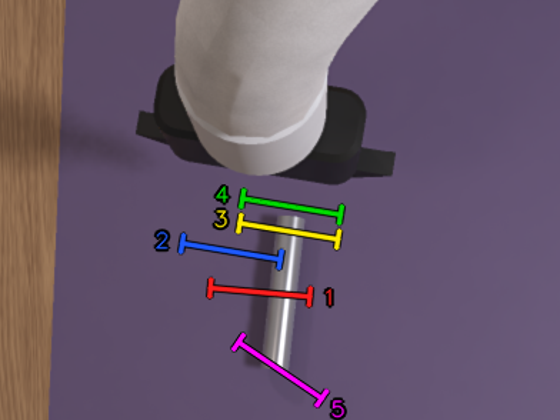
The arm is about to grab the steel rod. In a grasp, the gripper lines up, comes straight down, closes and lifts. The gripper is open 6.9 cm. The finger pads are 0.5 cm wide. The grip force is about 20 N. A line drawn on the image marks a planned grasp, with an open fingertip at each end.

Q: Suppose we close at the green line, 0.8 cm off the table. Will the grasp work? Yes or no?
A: No
